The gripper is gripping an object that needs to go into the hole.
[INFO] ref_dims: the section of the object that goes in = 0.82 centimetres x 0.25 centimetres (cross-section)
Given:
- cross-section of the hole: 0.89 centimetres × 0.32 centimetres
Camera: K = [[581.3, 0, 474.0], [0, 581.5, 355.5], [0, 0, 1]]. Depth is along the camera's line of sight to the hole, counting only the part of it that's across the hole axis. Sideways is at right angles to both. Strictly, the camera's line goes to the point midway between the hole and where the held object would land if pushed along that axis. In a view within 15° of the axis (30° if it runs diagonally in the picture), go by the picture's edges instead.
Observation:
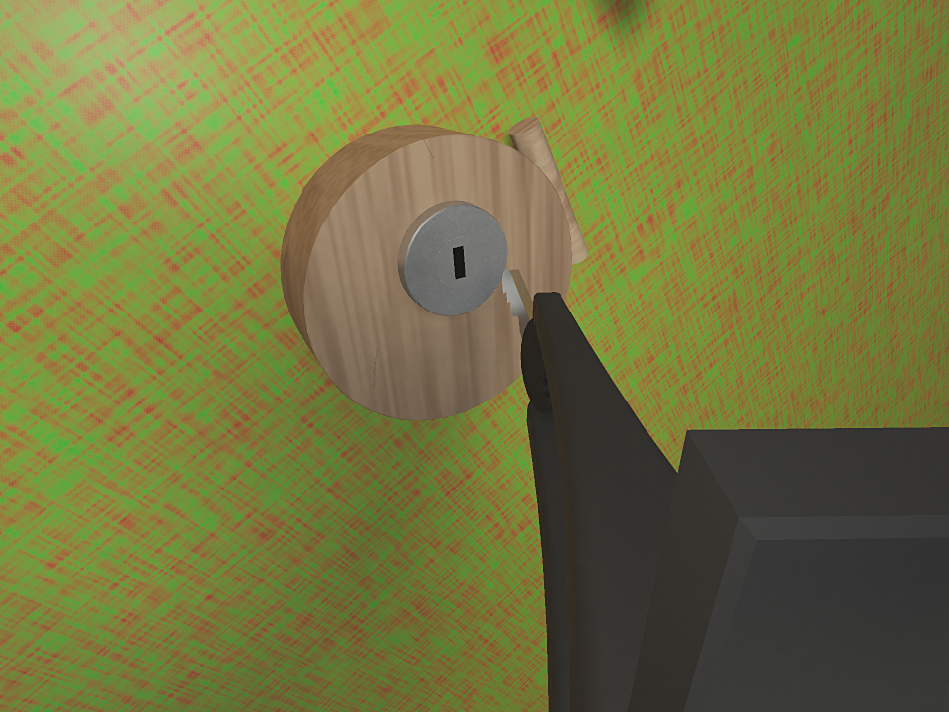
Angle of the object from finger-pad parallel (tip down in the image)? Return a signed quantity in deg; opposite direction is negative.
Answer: -22.4
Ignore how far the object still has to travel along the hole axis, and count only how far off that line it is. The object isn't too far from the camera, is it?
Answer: Yes, it is.
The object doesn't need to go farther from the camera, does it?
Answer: No, it doesn't.
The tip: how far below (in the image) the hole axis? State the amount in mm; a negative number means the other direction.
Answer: -4.0
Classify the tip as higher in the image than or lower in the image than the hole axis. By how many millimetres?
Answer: 4.0 mm higher
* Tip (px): x=507, y=274
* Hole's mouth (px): x=459, y=262
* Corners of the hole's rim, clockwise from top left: x=452, y=248, x=463, y=245, x=465, y=276, x=455, y=279
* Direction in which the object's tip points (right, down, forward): [-0.24, -0.75, 0.61]
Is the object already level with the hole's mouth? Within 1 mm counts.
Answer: No
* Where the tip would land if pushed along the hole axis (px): x=480, y=258
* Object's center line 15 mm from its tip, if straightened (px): x=540, y=293
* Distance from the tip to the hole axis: 6.8 mm
